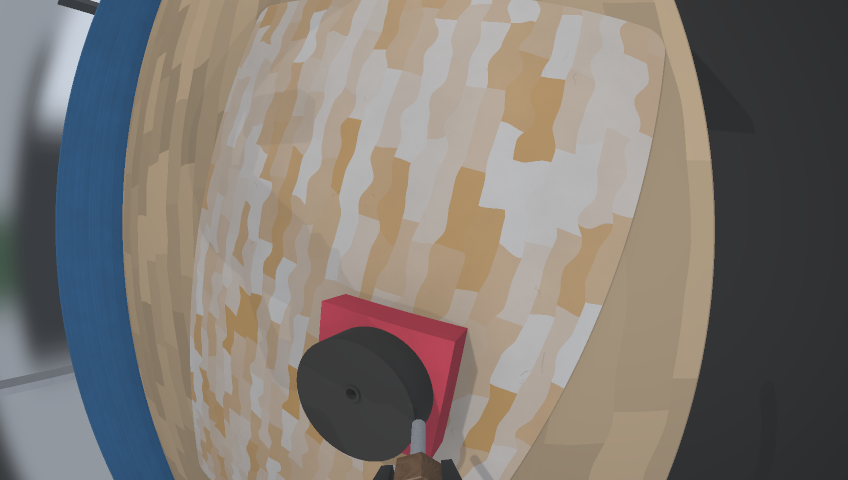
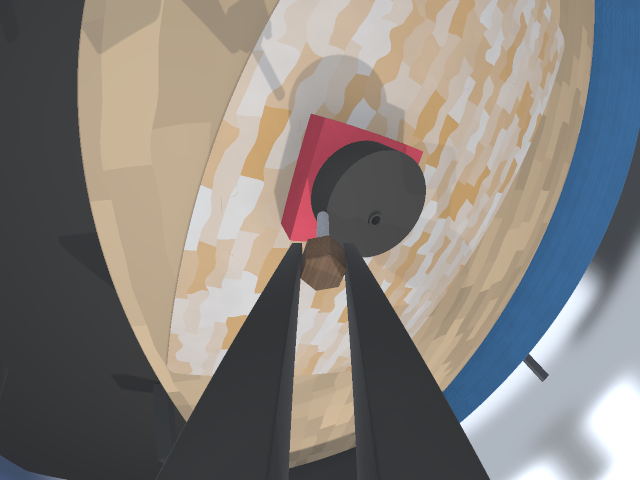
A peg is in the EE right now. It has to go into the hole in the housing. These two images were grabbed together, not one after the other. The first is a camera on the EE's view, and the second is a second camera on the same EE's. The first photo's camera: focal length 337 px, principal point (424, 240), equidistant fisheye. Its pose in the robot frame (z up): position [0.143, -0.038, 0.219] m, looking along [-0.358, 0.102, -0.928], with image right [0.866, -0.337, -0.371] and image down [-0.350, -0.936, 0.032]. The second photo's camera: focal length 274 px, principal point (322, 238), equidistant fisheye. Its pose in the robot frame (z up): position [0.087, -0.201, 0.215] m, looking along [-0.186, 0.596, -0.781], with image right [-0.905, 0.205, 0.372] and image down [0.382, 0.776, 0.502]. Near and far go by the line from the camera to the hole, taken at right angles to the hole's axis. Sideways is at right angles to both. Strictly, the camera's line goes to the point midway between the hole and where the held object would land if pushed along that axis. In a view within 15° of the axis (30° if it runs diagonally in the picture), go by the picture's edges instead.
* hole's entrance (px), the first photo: (351, 394)
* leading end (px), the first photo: (418, 424)
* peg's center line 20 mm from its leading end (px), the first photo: (418, 445)
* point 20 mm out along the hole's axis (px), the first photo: (330, 408)
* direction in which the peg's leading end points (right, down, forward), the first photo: [0.00, 0.00, 1.00]
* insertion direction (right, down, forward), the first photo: [0.37, -0.03, 0.93]
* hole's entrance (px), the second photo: (376, 220)
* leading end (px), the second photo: (322, 216)
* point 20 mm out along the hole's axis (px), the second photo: (391, 234)
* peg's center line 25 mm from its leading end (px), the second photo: (322, 237)
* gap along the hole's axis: 0.0037 m
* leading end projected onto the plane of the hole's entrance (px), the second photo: (320, 213)
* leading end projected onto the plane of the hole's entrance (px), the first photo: (421, 421)

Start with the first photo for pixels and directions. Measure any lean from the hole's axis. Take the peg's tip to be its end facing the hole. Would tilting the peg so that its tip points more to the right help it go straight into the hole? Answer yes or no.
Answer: yes

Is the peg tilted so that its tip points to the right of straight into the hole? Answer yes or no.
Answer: no

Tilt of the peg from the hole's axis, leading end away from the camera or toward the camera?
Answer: away

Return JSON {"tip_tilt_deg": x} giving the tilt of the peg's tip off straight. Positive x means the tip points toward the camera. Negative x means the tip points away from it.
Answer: {"tip_tilt_deg": -16}

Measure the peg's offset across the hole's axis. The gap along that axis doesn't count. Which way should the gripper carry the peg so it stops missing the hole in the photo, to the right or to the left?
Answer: It should carry it to the left.

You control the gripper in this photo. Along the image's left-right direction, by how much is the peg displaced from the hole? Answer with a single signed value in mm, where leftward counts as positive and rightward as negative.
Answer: -38.0 mm

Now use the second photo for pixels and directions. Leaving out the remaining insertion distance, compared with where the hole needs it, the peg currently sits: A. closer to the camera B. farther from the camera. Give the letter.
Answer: A

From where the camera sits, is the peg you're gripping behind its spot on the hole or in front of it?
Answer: In front
